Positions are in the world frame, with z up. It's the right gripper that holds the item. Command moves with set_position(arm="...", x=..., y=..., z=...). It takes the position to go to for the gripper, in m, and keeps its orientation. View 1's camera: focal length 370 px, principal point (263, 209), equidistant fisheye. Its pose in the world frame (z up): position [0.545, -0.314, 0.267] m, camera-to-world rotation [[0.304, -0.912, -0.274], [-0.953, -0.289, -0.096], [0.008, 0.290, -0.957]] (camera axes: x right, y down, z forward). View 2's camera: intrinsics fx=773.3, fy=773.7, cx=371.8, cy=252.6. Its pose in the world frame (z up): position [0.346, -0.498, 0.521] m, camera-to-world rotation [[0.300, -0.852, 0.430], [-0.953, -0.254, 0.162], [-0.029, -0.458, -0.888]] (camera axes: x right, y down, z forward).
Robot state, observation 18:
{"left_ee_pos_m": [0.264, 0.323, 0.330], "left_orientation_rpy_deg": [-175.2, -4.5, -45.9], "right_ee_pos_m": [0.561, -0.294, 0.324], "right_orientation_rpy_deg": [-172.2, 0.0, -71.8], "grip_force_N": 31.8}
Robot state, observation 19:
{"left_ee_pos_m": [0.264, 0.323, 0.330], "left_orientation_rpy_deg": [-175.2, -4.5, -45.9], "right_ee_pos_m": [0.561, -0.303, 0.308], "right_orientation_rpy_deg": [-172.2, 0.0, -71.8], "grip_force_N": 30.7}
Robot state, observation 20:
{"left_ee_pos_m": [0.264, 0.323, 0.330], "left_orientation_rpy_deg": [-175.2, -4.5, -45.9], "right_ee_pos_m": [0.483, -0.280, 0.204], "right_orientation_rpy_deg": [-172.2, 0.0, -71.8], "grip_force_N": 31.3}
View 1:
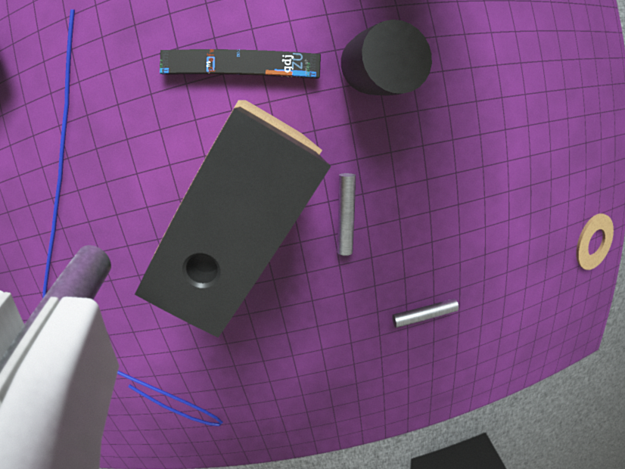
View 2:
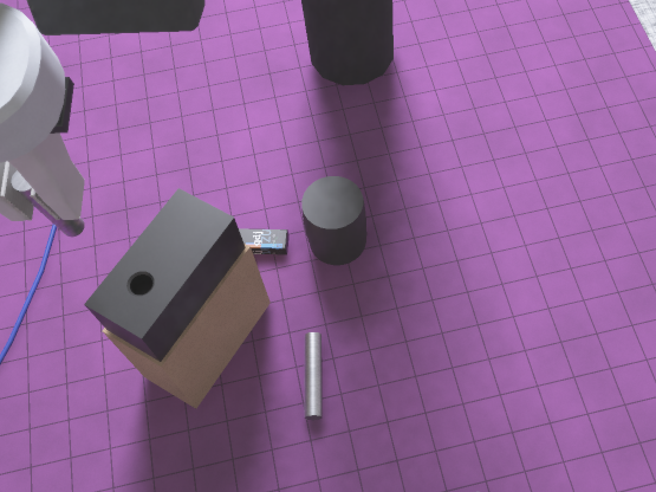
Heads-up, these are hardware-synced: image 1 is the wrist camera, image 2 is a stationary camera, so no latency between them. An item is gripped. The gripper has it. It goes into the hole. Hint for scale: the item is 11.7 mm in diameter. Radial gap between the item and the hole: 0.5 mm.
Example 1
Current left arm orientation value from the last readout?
[-175.2, -4.5, -45.9]
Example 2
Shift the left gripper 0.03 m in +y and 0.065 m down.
set_position(arm="left", x=0.264, y=0.353, z=0.265)
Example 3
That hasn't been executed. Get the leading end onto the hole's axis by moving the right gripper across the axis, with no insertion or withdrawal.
set_position(arm="right", x=0.474, y=-0.312, z=0.204)
